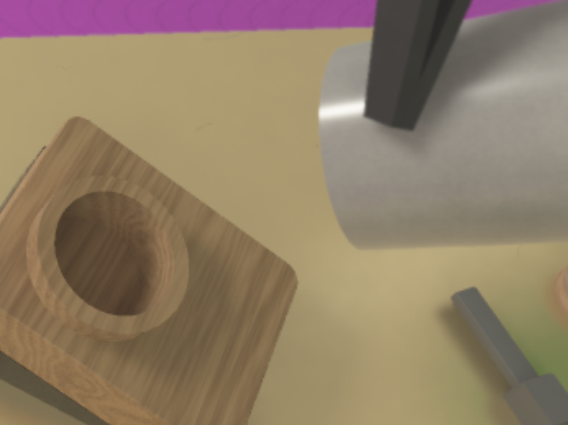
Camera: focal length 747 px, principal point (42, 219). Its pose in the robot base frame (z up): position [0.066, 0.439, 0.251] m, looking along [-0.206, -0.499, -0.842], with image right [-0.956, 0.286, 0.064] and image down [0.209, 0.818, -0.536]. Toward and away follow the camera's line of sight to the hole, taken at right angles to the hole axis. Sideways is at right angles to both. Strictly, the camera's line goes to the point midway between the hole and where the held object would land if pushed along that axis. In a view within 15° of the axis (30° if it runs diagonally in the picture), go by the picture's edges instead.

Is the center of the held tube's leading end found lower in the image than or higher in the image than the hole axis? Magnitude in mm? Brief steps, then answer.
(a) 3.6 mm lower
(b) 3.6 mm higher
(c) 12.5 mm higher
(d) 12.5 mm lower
Leading end at (357, 148), hole at (115, 251)
Gap along the axis ≈ 92.2 mm
Pushed straight in, it lands at (138, 287)
Its miss has a component of 41.8 px down in the image
Scale that way ≈ 3.34 px/mm
Offset = 41.8 / 3.34 = 12.5 mm
Answer: d

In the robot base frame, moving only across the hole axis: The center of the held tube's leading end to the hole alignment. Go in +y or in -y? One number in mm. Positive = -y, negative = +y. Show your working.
Move down in the image ≈ -12.5 mm, along [-0.35, 0.89, -0.30]
Move away from the camera ≈ 0.8 mm, along [-0.91, -0.40, -0.13]
y: -12.5 × 0.89 + 0.8 × -0.4 = -11.4 mm
Answer: +11.4

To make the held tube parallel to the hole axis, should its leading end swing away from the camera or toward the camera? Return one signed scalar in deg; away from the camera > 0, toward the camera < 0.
+18

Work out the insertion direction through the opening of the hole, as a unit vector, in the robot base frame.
[0.24, -0.23, -0.94]

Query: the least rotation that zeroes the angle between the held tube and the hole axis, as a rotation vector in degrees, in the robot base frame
[19, 25, -1]

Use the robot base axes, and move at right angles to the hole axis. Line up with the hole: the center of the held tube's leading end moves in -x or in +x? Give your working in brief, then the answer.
Move down in the image ≈ -12.5 mm, along [-0.35, 0.89, -0.30]
Move away from the camera ≈ 0.8 mm, along [-0.91, -0.40, -0.13]
x: -12.5 × -0.35 + 0.8 × -0.91 = 3.6 mm
Answer: +x

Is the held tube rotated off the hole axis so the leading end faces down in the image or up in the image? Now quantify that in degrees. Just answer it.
Up, 27 degrees

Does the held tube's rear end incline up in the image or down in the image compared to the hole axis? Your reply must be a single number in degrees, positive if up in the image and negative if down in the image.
-27
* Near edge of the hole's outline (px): (67, 283)
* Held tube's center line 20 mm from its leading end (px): (474, 134)
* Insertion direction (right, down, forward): [-0.35, 0.37, 0.86]
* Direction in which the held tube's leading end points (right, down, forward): [-0.76, 0.07, 0.65]
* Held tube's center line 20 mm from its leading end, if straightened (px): (441, 96)
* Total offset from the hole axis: 12.5 mm
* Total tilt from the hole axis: 32 degrees
